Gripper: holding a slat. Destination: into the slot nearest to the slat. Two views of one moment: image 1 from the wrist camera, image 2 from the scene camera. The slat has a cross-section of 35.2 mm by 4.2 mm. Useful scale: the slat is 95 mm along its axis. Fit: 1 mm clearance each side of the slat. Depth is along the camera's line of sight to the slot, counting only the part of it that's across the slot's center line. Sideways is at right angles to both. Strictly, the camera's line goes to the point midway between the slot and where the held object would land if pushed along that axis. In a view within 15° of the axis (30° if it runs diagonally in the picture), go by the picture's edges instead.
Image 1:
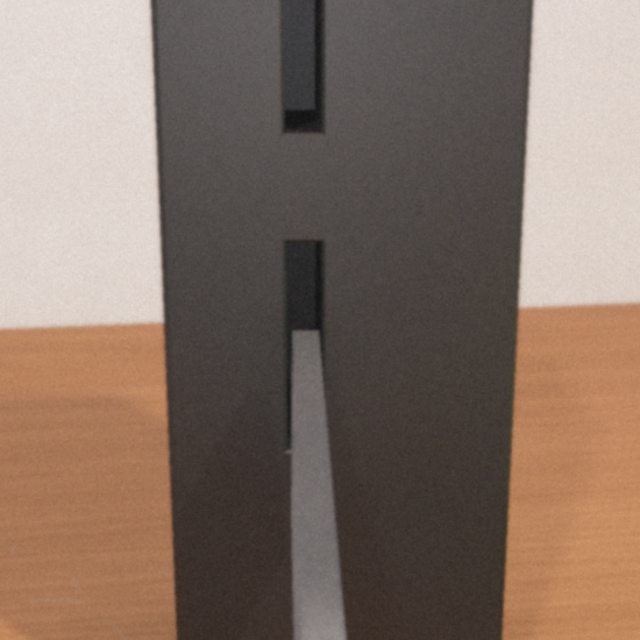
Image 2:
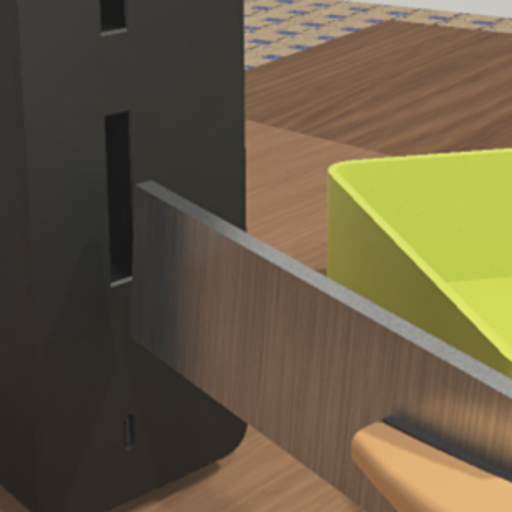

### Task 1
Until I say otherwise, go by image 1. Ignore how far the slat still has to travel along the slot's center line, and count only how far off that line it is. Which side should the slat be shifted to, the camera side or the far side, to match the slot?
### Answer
The camera side, 11.6 mm.

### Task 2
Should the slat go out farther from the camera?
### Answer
No

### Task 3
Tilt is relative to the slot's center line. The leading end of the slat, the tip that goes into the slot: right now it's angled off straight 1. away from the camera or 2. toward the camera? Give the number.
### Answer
2

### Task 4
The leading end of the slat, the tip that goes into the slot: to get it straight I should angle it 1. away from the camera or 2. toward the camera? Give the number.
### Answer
1

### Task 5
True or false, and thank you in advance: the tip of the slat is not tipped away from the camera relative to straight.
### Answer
True

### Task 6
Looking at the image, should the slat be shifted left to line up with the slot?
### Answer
No

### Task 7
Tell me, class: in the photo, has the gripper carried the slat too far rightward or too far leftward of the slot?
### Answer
It has carried it too far leftward.
